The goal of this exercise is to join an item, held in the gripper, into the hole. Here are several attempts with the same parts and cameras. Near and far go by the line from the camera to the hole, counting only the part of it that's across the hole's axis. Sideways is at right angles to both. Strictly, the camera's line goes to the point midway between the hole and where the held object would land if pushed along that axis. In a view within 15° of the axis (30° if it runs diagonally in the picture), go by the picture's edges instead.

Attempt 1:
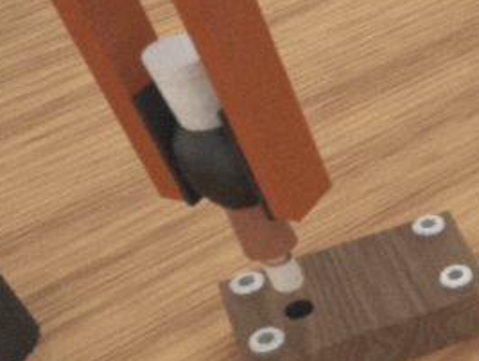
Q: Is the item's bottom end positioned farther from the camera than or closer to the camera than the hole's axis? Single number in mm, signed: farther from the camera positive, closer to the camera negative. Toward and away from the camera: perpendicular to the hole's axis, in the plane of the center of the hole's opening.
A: -1.1

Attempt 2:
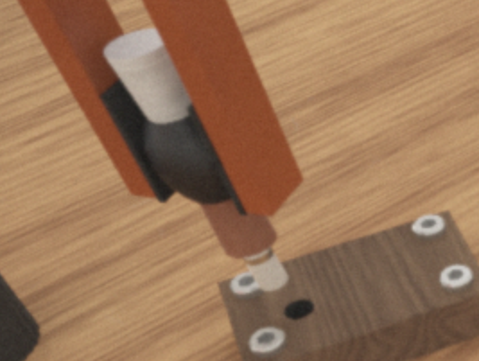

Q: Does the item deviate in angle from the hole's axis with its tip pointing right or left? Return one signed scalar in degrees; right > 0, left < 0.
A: 3

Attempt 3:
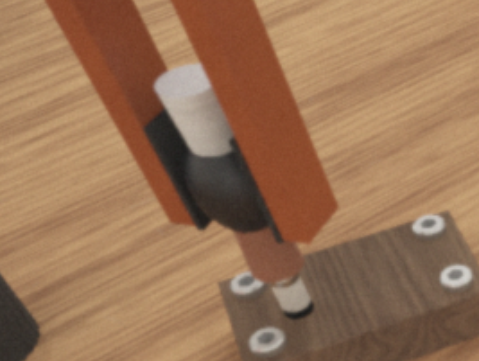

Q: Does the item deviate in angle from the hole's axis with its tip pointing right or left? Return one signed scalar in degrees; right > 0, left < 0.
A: 0

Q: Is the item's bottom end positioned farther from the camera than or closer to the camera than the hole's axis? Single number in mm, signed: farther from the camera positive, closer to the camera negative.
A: 0.0

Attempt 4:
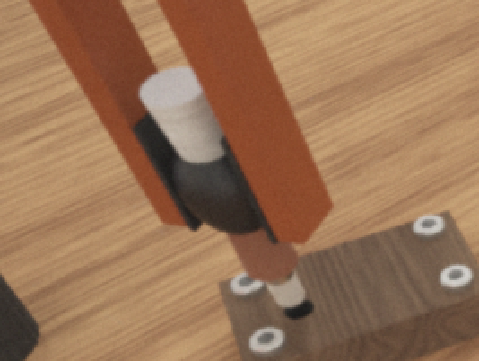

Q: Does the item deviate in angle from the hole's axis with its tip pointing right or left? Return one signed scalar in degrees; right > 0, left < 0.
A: 2

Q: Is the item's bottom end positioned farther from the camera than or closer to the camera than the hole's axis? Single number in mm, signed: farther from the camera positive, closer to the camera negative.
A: -1.2

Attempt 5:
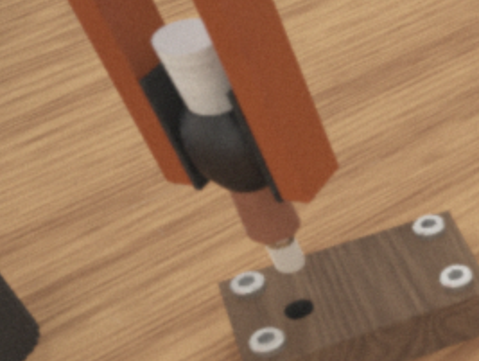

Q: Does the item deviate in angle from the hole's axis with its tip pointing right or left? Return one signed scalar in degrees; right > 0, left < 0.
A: 0

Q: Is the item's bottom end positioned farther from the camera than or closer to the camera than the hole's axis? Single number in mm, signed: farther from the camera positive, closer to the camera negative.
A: 2.3

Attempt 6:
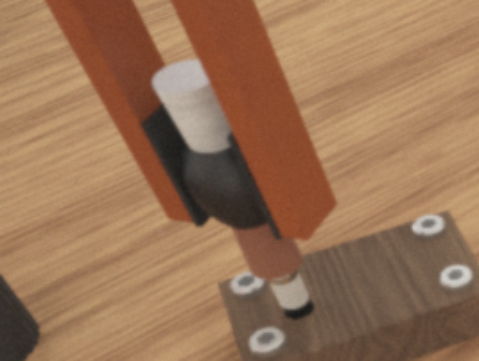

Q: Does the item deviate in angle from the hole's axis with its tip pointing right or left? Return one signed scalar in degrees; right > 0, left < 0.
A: 0

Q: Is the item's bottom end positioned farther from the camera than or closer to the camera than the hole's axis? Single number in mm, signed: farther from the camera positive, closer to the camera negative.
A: 0.0

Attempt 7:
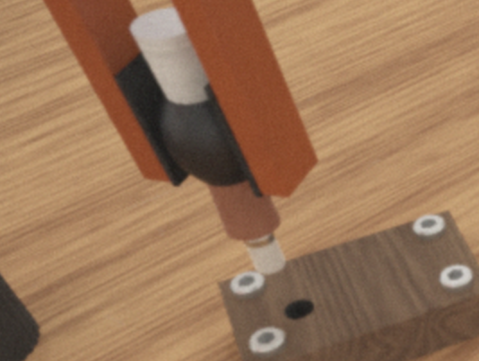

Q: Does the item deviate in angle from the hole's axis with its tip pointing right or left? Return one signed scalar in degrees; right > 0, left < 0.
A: -2

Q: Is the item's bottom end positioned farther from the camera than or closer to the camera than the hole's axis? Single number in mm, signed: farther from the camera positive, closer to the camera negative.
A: 2.3

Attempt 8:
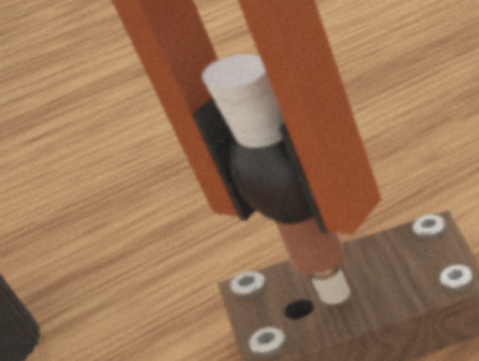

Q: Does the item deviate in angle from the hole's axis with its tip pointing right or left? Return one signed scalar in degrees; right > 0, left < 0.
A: 0
